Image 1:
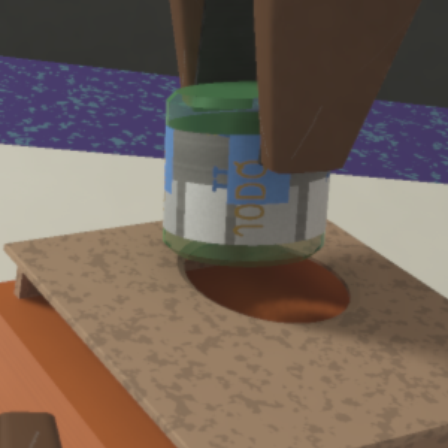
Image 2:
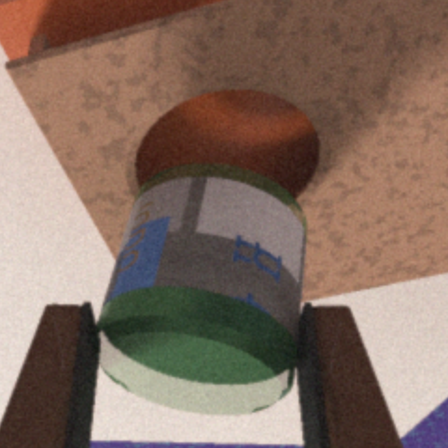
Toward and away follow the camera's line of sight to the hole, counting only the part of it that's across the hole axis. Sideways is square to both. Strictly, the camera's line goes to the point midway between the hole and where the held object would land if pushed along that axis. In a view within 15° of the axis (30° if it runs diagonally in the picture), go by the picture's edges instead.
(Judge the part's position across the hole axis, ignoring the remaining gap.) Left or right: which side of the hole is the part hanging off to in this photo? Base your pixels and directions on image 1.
left
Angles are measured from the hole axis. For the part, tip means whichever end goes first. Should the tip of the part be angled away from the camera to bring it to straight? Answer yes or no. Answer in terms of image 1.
yes
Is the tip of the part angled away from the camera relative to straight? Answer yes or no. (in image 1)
no
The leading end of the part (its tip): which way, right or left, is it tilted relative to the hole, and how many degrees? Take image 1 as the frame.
Right, 11°
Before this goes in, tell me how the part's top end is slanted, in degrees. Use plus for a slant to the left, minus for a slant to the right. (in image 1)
+11°
